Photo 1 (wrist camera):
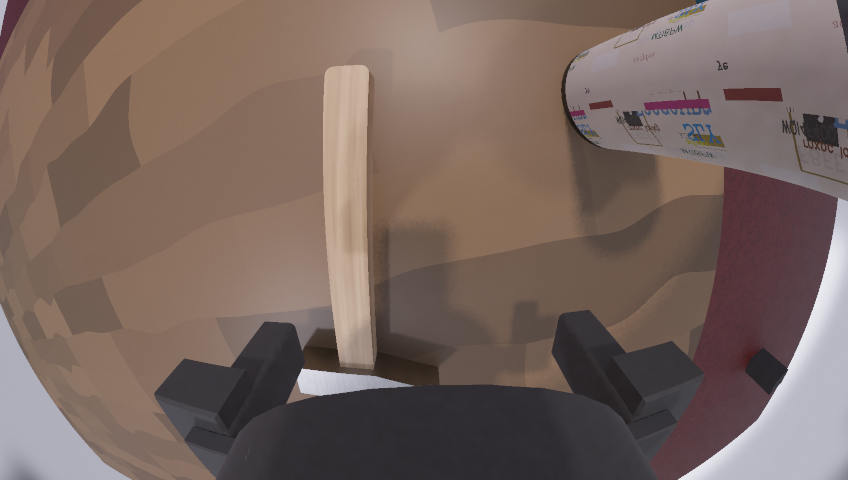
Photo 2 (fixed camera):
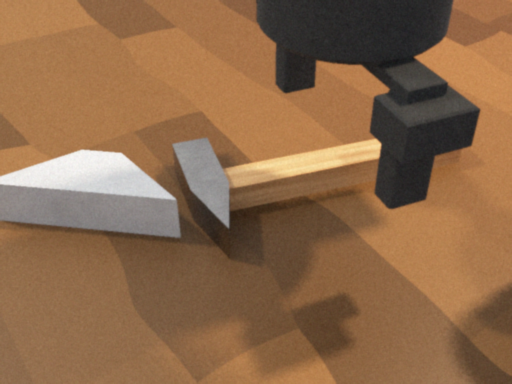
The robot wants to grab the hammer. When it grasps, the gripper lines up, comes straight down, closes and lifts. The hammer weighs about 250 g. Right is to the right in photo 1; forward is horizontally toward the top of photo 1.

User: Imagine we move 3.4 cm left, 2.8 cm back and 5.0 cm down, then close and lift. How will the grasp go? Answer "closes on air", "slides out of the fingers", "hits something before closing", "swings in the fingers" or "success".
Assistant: success

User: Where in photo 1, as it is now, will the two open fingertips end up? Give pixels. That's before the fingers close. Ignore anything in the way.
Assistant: (284, 326) and (448, 326)

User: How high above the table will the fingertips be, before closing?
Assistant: 0.7 cm

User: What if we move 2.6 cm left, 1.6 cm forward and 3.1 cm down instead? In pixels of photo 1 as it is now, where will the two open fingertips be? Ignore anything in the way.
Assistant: (265, 269) and (474, 264)

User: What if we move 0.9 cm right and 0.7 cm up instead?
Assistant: (319, 359) and (584, 344)
